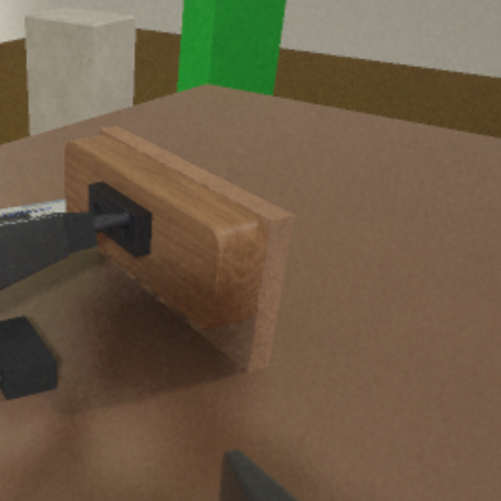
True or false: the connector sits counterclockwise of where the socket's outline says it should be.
True.

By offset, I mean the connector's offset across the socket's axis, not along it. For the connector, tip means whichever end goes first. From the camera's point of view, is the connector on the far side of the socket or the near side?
The near side
